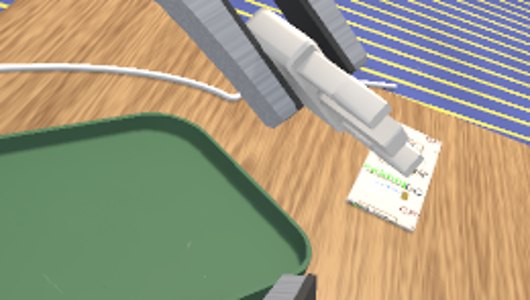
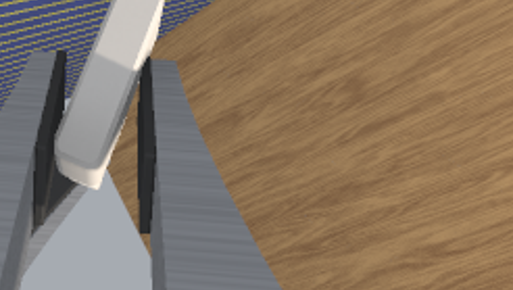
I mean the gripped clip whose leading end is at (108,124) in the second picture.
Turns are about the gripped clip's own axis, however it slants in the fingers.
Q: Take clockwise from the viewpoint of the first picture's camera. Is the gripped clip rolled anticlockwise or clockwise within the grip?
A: Anticlockwise
